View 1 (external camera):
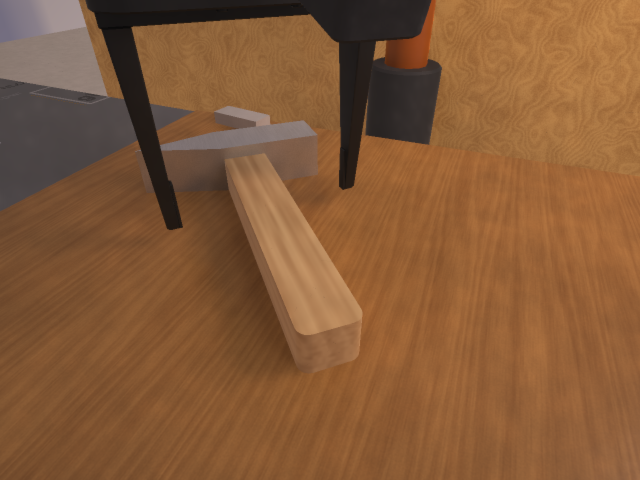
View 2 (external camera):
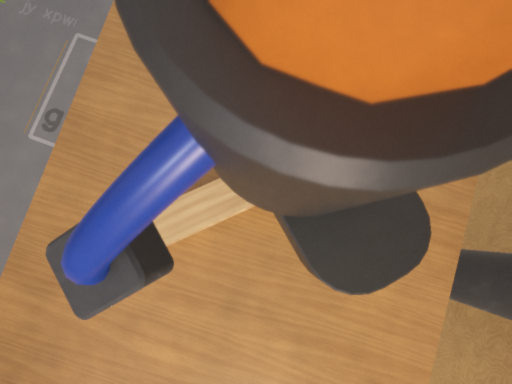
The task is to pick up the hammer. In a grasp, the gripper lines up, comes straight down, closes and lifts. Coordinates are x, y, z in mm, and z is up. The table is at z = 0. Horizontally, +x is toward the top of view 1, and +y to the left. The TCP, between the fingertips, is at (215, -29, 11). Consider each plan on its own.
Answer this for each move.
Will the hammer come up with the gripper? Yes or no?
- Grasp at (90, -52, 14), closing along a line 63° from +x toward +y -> No
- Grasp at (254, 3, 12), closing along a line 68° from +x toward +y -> No
